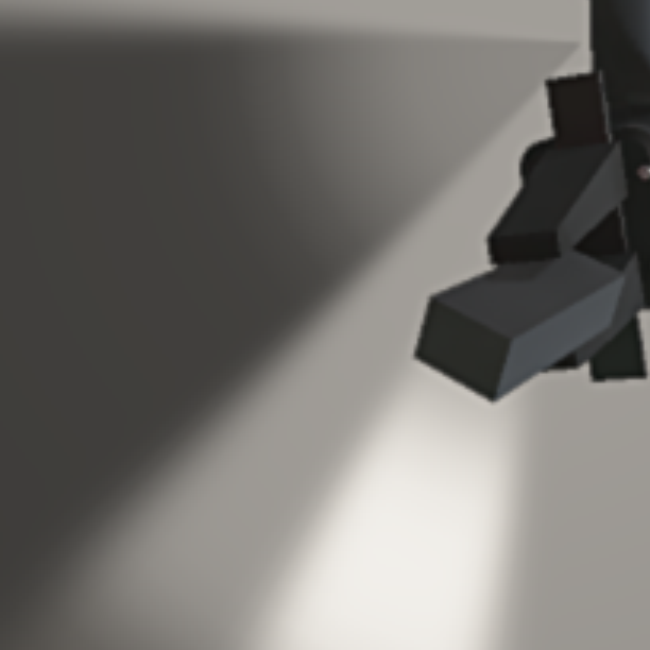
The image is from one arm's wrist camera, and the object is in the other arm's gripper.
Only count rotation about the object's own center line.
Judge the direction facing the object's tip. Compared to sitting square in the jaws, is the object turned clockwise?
Yes
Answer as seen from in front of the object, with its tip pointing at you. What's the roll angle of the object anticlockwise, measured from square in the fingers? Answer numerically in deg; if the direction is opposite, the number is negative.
-27.2
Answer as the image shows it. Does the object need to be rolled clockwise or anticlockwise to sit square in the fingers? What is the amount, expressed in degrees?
Anticlockwise, 27.2°
